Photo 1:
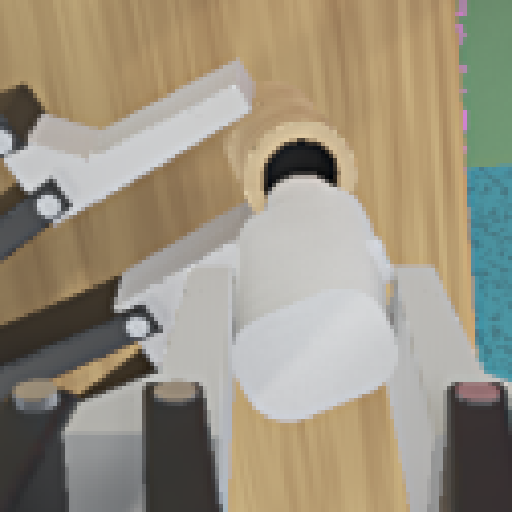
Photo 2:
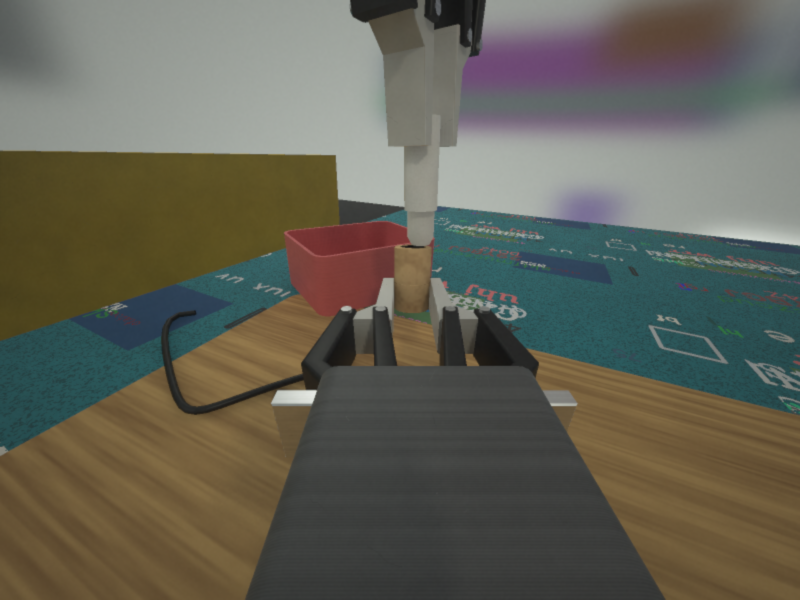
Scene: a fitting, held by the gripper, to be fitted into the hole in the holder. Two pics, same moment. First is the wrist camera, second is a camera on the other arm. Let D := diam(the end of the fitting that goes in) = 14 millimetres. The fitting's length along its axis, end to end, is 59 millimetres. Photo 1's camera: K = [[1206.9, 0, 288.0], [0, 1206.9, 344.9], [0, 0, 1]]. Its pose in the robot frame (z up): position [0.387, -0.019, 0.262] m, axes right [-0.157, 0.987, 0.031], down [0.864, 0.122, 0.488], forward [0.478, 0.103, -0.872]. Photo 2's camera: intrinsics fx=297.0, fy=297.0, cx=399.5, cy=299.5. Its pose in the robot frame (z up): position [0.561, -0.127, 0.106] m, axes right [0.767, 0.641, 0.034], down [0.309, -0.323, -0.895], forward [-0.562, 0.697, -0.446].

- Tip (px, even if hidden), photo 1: [302, 206]
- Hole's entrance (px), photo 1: [301, 178]
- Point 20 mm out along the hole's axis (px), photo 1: [322, 211]
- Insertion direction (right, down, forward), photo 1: [-0.17, -0.39, 0.90]
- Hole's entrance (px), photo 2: [413, 246]
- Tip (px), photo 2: [420, 243]
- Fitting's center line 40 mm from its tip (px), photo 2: [421, 163]
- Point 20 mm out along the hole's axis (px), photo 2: [414, 209]
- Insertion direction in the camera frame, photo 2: [-0.02, 0.96, 0.29]
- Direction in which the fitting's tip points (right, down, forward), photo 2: [0.01, 0.90, 0.44]
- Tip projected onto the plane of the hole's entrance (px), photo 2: [420, 247]
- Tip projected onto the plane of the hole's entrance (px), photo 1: [300, 202]
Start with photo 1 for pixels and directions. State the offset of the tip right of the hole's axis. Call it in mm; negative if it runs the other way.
0
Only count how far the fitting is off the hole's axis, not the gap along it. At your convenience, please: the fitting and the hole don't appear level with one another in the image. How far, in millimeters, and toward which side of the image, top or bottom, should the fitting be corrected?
Toward the top, 5 mm
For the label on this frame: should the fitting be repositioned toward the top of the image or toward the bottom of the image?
Top
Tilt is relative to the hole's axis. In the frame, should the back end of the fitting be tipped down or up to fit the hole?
up
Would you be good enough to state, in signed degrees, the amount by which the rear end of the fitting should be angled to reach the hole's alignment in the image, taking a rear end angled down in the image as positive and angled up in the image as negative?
-3°
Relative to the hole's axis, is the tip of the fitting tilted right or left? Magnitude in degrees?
Right, 9°
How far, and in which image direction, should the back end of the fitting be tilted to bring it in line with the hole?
9° to the right
